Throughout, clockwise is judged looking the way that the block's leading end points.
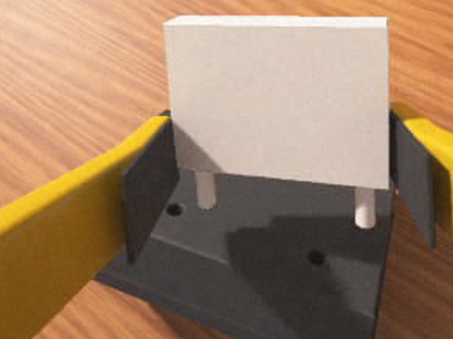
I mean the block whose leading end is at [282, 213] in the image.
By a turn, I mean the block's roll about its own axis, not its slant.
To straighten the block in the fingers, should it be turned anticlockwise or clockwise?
Anticlockwise
